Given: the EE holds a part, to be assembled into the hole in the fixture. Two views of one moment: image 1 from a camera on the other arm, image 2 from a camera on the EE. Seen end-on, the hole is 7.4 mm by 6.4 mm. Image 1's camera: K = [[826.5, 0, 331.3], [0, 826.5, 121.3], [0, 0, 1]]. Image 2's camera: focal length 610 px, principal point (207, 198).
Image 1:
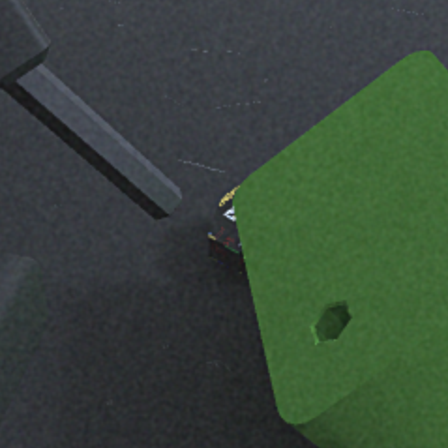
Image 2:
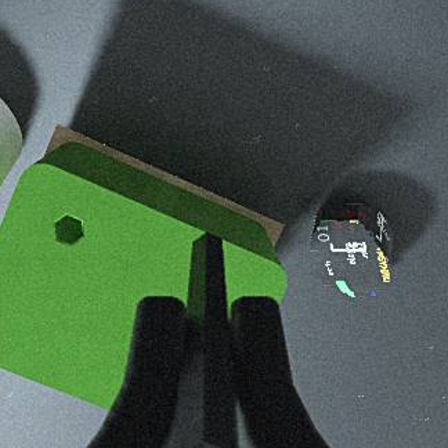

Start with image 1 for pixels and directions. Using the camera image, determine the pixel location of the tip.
(169, 206)

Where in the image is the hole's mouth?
(330, 321)

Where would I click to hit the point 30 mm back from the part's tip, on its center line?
(46, 97)

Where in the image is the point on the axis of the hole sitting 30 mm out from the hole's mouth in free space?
(210, 209)

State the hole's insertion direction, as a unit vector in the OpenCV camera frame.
[0.57, 0.65, 0.50]

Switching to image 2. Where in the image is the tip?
(208, 247)

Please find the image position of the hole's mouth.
(68, 230)

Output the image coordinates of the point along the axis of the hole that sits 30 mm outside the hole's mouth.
(38, 274)

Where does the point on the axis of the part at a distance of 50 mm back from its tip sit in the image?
(207, 364)

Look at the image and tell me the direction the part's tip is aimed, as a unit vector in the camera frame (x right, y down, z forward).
[0.00, -0.21, 0.98]

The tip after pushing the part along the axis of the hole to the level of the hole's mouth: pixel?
(205, 223)

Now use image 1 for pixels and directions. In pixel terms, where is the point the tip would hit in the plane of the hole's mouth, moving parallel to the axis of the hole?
(236, 266)

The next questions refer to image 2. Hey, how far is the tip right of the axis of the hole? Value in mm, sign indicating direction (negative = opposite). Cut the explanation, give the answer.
30.4

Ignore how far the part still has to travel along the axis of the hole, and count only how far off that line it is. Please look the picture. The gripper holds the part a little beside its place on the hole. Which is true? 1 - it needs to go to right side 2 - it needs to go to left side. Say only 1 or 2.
2

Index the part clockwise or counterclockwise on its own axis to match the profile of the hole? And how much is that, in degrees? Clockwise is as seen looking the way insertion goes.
clockwise, 2 degrees

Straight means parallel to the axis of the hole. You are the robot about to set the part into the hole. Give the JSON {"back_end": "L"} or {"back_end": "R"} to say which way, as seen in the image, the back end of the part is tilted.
{"back_end": "L"}

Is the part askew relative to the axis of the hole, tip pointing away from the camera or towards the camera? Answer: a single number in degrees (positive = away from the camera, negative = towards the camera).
0

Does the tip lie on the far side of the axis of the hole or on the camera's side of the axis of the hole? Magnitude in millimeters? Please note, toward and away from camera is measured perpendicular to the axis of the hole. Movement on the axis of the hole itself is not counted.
camera's side, 11.1 mm
